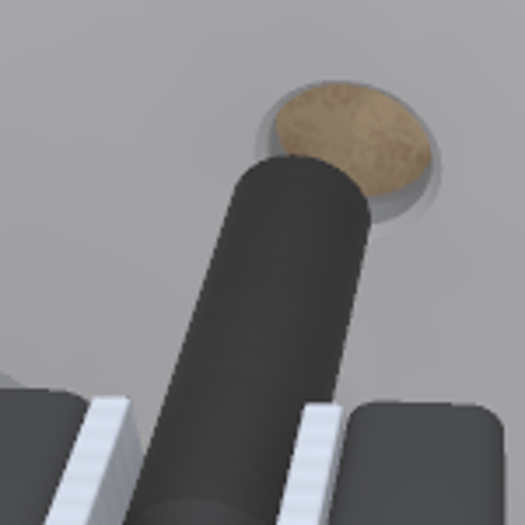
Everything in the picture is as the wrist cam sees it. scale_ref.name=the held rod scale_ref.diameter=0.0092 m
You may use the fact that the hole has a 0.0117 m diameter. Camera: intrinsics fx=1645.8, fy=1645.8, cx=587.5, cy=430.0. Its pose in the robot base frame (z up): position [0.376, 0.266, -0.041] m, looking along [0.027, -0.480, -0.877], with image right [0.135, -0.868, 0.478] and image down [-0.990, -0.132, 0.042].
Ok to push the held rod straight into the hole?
No. Shift the held rod 2 mm right. Then guide it straight in.
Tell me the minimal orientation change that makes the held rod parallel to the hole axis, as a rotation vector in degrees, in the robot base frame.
[0, 0, 0]
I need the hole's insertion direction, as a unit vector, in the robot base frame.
[0.69, -0.29, -0.66]
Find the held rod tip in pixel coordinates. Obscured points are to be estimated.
(303, 205)
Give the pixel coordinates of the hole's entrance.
(348, 163)
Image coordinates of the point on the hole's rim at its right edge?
(428, 185)
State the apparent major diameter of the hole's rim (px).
169 px
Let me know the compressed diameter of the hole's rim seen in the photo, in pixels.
138 px
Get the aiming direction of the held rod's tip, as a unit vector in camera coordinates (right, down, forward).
[0.03, -0.67, 0.74]
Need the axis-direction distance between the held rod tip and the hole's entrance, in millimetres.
7 mm
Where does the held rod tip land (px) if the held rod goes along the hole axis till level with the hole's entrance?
(319, 148)
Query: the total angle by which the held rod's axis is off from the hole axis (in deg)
0°
